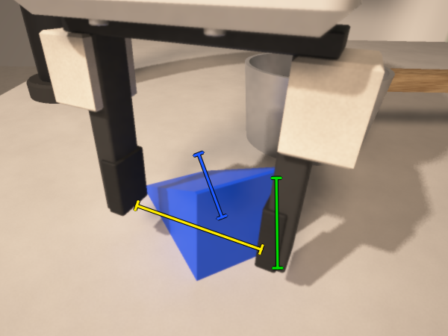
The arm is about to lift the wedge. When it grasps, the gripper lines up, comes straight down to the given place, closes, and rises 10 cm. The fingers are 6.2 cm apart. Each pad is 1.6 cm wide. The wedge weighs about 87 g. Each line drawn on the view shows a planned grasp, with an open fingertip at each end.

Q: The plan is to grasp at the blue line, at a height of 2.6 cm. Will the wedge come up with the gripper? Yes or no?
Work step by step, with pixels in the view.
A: Open fingertips: (198, 154) and (222, 217)
Way in: a finger hits the wedge at (248, 178).
Answer: No
